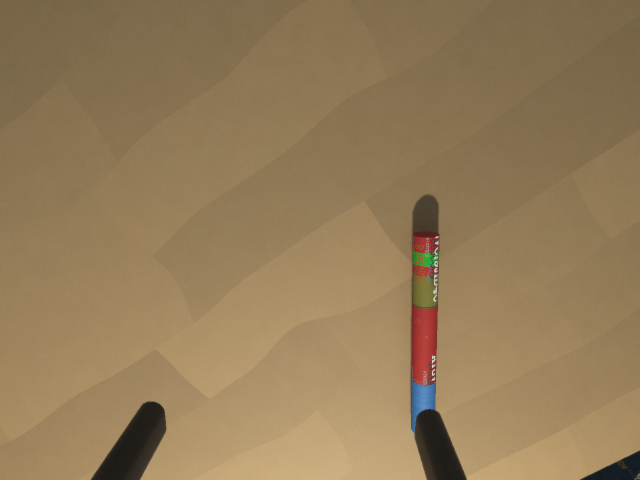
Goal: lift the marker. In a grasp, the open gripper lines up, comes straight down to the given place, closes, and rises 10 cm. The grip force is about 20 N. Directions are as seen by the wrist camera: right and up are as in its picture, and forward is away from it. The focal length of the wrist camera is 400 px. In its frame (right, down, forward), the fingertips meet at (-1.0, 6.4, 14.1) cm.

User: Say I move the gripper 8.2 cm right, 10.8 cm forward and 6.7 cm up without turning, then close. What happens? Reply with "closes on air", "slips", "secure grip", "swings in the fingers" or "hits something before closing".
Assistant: secure grip

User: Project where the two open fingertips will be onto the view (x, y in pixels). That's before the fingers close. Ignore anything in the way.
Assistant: (364, 232) and (504, 236)

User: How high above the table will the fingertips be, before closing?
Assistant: 0.4 cm

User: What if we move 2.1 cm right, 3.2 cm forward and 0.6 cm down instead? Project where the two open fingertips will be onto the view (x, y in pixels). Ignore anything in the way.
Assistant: (244, 399) and (446, 405)

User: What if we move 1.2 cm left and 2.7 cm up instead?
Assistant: (134, 341) and (381, 347)

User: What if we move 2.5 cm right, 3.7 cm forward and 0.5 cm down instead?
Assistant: (255, 391) and (451, 397)

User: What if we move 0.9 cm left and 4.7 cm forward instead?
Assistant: (186, 373) and (371, 378)

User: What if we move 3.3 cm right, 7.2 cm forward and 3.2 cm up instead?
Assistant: (279, 296) and (443, 301)

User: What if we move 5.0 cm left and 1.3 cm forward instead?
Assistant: (49, 402) and (274, 409)

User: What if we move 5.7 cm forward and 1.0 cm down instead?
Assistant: (211, 386) and (387, 391)

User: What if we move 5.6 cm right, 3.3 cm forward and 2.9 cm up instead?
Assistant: (324, 318) and (525, 323)
